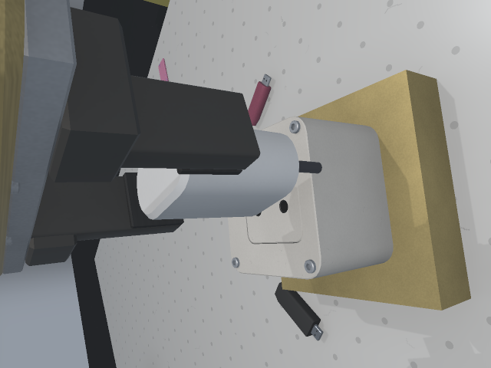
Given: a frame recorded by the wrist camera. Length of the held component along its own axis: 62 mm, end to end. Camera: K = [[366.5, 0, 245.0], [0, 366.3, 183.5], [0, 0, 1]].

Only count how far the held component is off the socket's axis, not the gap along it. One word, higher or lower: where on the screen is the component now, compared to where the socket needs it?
higher
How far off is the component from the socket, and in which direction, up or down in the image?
12.3 mm up
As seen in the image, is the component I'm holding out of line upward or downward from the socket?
upward
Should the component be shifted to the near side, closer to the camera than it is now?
No
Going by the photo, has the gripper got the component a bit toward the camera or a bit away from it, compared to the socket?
A bit toward the camera, 24.4 mm.
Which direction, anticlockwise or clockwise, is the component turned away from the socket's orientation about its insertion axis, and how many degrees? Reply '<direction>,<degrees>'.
anticlockwise,17
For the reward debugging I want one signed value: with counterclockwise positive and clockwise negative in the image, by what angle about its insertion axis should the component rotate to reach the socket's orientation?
-17°
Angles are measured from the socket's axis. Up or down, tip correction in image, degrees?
Up 2°
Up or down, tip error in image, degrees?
Down 2°
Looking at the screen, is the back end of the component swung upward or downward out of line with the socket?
upward
